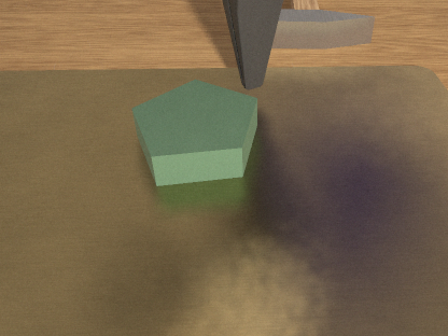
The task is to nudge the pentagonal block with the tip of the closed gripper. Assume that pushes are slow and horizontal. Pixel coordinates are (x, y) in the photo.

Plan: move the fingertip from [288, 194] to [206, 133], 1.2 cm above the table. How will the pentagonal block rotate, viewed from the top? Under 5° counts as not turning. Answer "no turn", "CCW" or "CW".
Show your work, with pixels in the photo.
In the photo, it goes mostly left.
The center of mass is at [197, 129].
The push's line passes through the center of mass.
Pushing left, through the center of mass, slides it with almost no turn.
Answer: no turn
